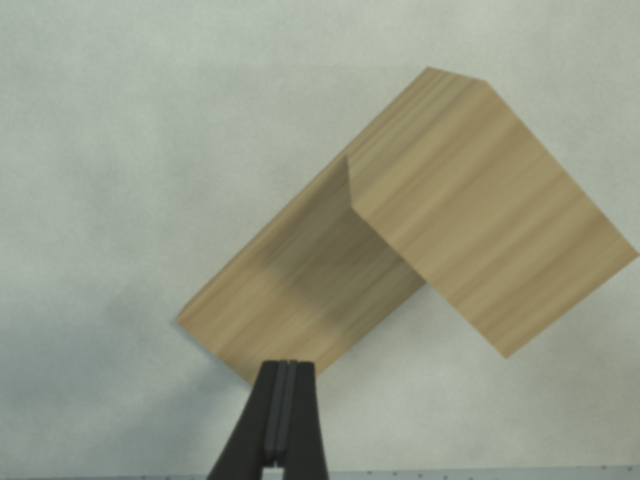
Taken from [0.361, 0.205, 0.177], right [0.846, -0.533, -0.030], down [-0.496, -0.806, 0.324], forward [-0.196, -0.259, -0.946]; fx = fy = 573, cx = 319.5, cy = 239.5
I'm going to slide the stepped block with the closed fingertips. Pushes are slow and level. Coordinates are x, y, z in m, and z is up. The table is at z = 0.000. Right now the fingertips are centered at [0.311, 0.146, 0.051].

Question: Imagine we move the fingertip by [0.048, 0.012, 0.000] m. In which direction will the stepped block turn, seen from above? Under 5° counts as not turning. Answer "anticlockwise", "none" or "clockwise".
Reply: none
